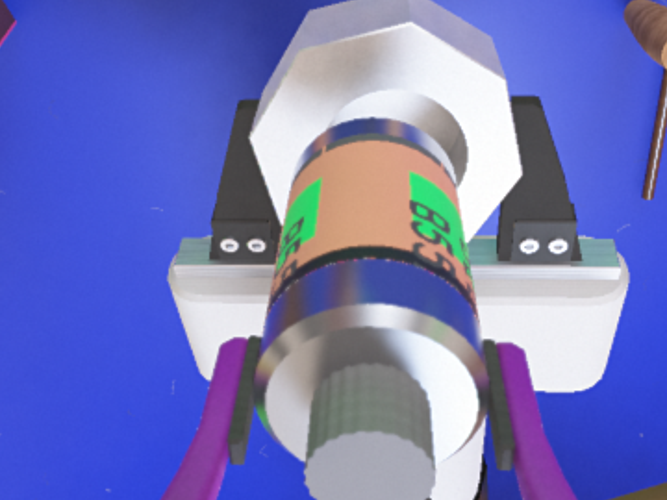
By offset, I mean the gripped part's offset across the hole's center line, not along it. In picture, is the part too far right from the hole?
No
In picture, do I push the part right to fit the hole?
Yes
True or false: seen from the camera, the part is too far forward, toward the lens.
True
